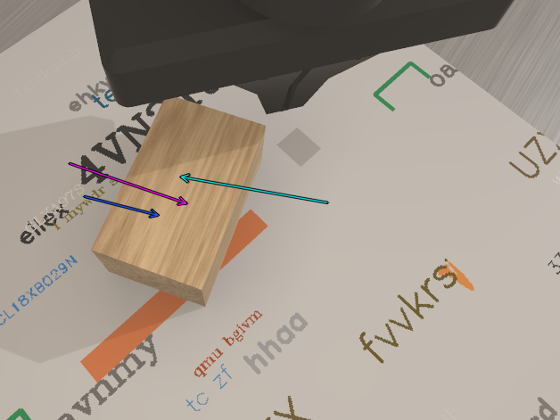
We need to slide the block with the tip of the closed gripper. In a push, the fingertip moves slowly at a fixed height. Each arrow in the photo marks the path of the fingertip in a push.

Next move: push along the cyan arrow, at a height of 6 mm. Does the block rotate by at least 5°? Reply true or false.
true
